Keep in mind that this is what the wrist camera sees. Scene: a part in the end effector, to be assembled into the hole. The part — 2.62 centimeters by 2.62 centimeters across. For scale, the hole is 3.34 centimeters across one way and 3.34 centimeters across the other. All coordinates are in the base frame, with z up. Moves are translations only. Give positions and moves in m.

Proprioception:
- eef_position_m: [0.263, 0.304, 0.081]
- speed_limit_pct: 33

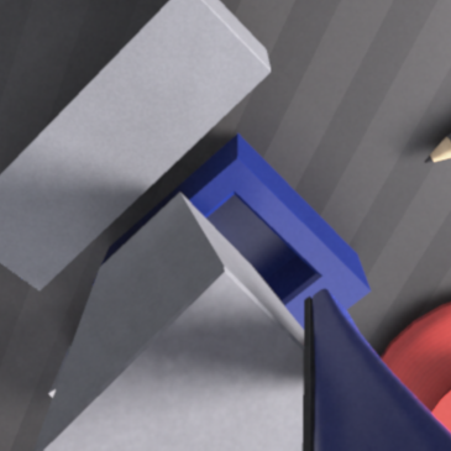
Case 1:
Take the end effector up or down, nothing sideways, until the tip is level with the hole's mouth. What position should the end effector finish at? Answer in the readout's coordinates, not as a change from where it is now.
[0.263, 0.304, 0.073]

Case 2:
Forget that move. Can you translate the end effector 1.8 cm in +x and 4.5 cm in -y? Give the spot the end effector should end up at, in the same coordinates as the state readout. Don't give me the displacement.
[0.281, 0.259, 0.081]
